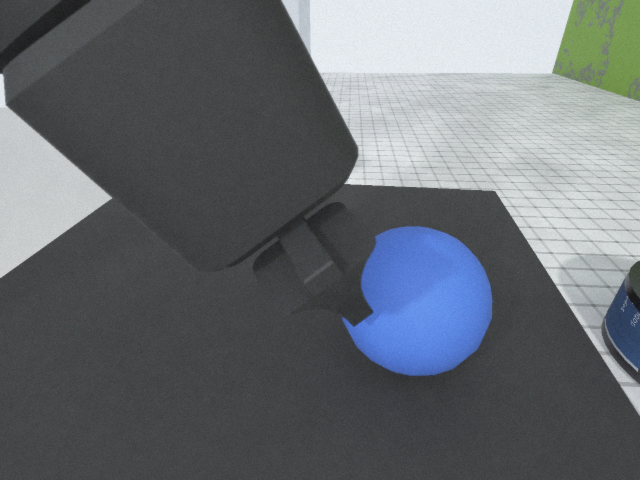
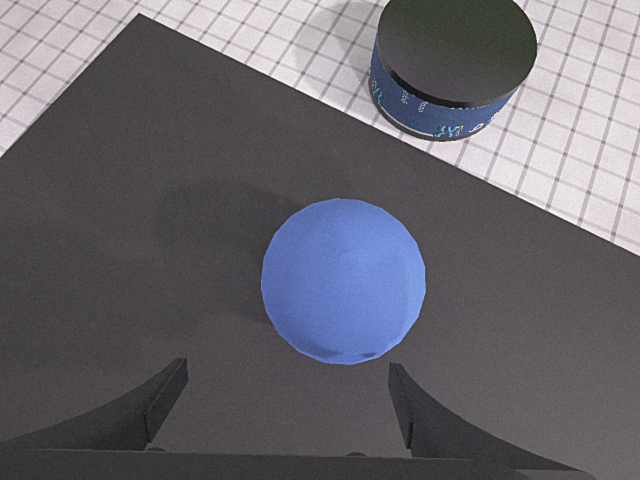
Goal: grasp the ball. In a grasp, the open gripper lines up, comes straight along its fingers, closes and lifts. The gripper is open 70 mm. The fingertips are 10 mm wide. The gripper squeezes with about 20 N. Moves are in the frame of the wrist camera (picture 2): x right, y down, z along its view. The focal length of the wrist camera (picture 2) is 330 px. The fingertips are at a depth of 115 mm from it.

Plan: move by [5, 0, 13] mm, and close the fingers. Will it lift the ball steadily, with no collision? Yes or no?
No
